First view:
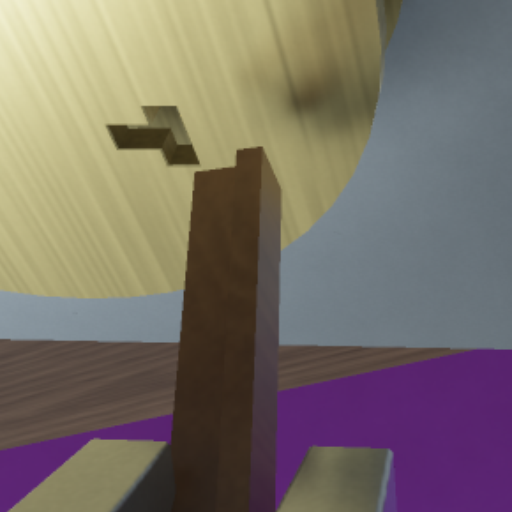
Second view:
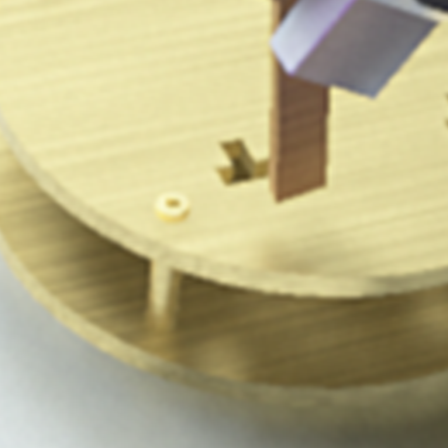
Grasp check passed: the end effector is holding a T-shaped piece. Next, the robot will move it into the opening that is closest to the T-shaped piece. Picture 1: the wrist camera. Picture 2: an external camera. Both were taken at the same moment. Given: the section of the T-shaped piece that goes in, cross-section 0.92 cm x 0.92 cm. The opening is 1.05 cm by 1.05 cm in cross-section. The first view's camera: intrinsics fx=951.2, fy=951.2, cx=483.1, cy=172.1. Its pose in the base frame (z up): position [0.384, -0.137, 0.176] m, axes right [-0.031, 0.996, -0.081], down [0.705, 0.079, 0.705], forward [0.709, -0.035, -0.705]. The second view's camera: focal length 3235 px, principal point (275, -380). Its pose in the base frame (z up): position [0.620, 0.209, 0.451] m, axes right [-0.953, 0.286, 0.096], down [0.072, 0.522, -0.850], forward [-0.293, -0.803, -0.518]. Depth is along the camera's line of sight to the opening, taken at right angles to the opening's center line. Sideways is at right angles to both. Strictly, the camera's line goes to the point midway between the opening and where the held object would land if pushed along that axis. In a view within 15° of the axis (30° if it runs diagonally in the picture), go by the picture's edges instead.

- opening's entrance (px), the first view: (150, 137)
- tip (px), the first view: (235, 173)
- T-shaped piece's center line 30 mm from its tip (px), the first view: (222, 403)
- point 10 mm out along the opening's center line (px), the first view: (123, 191)
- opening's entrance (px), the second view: (242, 159)
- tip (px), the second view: (290, 174)
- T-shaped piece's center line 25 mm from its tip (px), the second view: (292, 81)
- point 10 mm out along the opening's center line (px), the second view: (248, 114)
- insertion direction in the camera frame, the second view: [-0.10, 0.85, 0.52]
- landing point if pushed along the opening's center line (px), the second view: (285, 213)
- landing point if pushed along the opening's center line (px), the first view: (252, 127)

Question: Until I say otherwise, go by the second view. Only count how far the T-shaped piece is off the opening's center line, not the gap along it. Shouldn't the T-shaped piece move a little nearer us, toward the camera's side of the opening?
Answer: No

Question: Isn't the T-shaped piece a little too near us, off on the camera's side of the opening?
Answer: Yes

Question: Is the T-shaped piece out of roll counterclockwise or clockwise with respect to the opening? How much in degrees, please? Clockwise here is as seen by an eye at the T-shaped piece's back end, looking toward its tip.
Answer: 0 degrees

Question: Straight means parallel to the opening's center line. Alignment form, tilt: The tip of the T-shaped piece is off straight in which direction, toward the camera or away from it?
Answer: The tip is off straight by 13° away from the camera.

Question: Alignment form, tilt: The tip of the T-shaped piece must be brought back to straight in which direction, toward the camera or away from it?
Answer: The tip must be brought back 13° toward the camera.

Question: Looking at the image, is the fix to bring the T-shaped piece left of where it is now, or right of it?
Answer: The fix is to bring it left.

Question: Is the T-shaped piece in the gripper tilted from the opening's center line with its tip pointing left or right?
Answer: right

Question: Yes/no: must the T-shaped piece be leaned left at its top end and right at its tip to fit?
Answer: no

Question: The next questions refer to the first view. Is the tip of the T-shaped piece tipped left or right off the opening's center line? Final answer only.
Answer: left

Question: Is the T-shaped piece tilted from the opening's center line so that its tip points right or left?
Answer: left
